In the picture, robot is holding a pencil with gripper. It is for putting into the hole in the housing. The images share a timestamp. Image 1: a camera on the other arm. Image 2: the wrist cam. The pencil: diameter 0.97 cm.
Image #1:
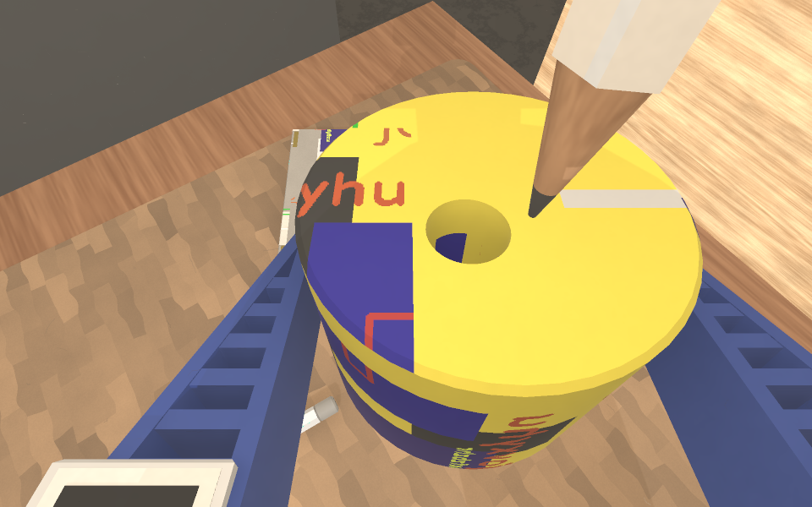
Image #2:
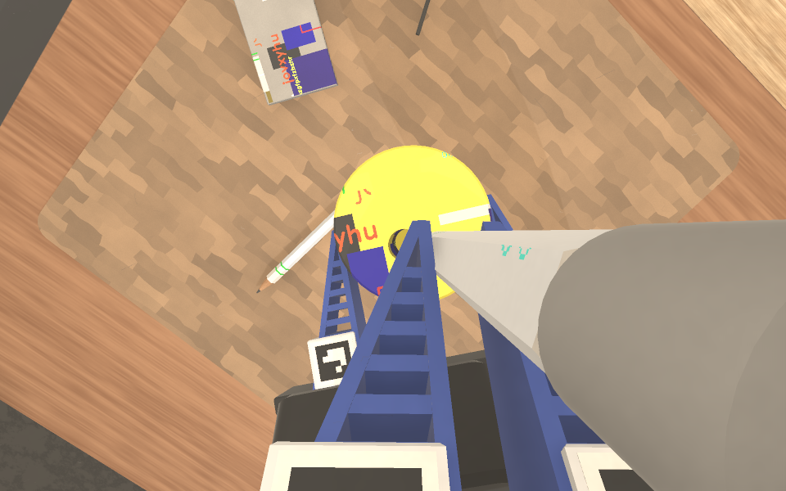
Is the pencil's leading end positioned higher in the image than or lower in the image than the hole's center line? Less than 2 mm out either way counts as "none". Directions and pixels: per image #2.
none

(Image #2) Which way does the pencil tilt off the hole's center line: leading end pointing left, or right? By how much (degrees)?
left, 5 degrees

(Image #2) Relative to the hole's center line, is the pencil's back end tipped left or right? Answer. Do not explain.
right

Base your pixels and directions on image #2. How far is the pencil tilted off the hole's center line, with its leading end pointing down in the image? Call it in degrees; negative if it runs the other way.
1
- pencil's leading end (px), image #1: [532, 214]
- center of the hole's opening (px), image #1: [468, 229]
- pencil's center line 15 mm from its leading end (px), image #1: [592, 97]
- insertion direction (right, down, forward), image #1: [0.00, 0.60, 0.80]
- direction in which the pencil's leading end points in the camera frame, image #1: [-0.10, 0.59, 0.80]
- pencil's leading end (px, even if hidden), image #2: [424, 245]
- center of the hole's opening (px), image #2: [404, 245]
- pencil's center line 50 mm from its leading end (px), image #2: [448, 255]
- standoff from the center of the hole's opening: 4.5 mm
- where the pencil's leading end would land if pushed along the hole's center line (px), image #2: [424, 245]
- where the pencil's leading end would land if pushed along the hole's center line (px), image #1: [523, 239]

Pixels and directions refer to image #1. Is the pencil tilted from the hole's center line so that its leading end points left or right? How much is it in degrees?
left, 5 degrees
